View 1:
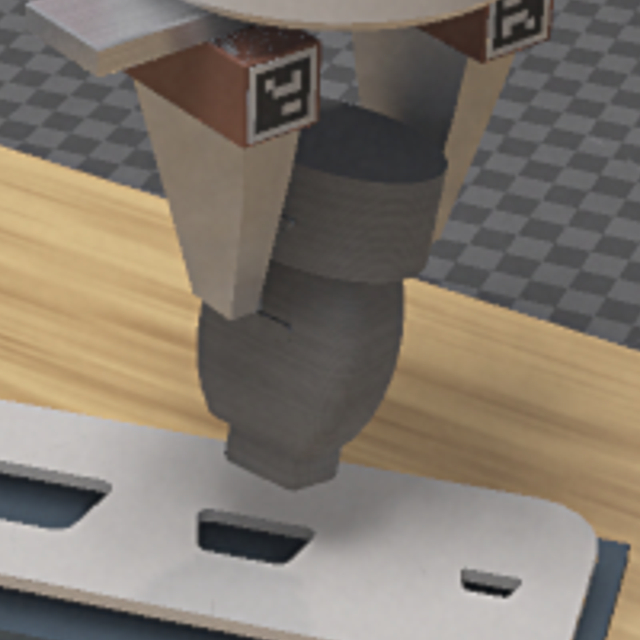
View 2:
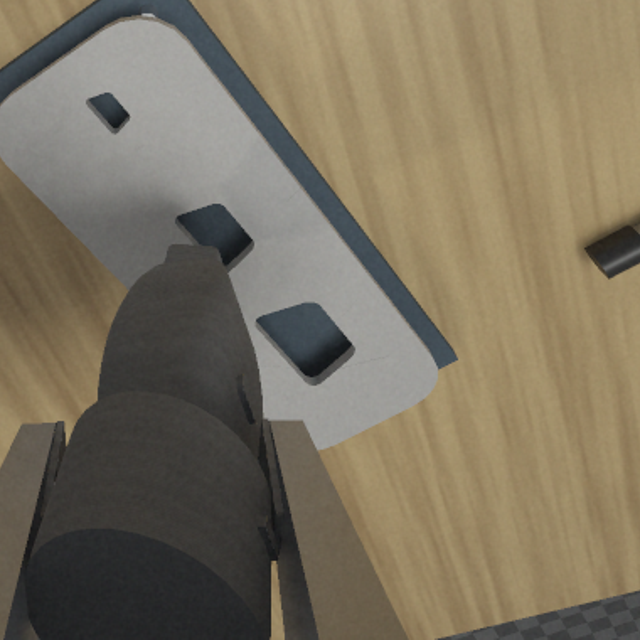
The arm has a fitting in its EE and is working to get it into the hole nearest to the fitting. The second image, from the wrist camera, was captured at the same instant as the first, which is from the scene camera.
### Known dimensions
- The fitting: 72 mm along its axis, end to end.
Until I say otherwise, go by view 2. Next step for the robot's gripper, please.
Swing the fitting's back end 10° to the right, pivoting on its tip. Twist it 18° anticlockwise, as seen from its back end. Shift the fitting 4.8 mm to the right and 1.3 mm further from the camera. Then slide it straight in.
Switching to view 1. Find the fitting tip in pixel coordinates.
(273, 465)
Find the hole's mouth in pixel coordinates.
(249, 537)
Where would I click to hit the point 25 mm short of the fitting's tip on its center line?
(294, 355)
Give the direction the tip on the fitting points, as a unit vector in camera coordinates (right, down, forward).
[-0.12, 0.91, 0.40]
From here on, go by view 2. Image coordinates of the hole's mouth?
(218, 236)
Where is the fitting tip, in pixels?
(203, 275)
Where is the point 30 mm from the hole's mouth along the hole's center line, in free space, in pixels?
(228, 322)
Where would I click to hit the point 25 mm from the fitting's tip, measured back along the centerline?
(190, 358)
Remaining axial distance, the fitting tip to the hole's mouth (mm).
16.0 mm
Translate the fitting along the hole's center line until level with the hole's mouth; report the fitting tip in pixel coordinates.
(200, 234)
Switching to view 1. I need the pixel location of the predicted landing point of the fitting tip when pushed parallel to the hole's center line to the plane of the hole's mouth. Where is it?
(271, 531)
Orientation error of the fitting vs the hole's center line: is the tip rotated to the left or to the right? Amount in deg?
8° left
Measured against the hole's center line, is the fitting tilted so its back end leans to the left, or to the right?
right
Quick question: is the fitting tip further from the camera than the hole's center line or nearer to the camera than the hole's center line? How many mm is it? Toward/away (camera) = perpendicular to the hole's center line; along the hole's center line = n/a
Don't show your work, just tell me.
2.5 mm further
